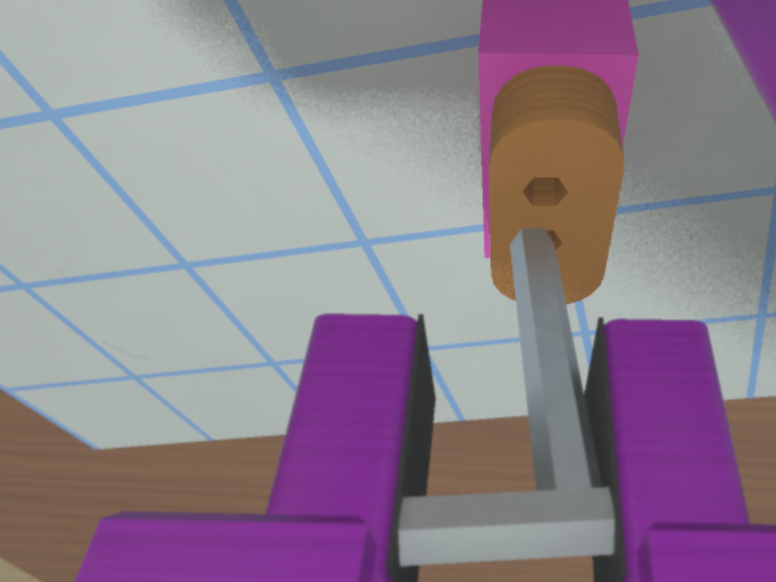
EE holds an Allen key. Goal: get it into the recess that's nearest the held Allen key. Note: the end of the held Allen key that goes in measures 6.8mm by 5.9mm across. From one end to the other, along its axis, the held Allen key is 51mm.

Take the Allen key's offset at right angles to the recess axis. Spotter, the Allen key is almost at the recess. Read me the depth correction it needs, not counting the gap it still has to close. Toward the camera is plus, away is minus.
+3.1 mm
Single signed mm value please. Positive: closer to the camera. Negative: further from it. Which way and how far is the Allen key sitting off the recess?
-3.1
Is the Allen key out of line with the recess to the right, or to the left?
left
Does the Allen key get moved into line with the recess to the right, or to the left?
right
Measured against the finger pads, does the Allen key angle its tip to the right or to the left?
Left
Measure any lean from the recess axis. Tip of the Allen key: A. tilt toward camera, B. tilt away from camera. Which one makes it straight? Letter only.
A
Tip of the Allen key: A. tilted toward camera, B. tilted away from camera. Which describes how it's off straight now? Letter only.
B
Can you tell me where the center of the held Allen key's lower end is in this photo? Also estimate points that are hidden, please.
(531, 242)
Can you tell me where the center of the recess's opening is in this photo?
(545, 192)
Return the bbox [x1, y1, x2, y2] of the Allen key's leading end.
[514, 228, 549, 256]
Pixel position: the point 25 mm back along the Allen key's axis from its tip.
(549, 357)
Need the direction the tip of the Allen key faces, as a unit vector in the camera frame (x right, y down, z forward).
[-0.06, -0.59, 0.80]
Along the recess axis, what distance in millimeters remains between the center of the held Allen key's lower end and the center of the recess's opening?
7.9 mm
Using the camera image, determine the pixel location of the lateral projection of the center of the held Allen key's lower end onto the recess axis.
(546, 228)
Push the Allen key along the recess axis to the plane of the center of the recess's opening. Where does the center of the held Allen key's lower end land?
(531, 206)
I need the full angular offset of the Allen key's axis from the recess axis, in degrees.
14
